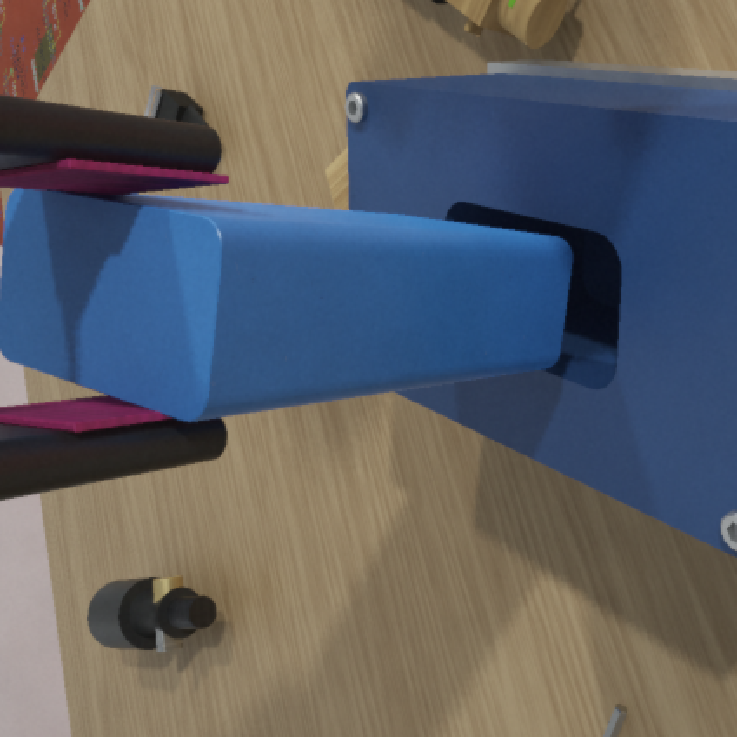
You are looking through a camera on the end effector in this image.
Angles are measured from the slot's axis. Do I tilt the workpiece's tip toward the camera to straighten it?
Yes.
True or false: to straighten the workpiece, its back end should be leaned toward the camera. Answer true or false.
false
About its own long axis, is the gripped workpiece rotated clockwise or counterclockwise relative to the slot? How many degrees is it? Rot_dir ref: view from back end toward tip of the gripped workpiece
2° counterclockwise
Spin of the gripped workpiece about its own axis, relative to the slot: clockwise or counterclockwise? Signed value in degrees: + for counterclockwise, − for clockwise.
2
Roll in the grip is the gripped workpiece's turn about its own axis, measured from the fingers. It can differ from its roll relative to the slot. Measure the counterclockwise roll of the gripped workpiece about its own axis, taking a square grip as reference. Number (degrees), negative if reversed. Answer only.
-10
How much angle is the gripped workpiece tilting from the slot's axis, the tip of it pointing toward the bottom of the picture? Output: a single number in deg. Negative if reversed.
6
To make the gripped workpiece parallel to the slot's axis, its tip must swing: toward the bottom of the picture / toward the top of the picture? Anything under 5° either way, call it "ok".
Up
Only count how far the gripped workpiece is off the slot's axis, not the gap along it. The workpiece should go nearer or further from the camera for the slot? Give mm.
Nearer, 3.1 mm.
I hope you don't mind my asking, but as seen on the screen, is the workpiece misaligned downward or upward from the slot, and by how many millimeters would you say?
Upward, 2.9 mm
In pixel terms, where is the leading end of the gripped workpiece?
(467, 287)
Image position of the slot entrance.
(523, 290)
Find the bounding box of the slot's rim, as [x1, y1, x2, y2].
[444, 197, 623, 398]
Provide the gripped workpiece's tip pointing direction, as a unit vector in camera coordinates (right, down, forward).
[0.59, -0.01, 0.81]
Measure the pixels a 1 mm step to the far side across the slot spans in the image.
3.5
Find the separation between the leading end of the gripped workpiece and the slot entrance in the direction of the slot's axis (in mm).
10.9
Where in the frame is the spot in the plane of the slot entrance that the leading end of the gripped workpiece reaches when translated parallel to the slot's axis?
(510, 278)
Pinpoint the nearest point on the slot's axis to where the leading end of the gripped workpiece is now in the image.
(480, 300)
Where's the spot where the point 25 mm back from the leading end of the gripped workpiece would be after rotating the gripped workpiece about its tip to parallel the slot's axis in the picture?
(356, 312)
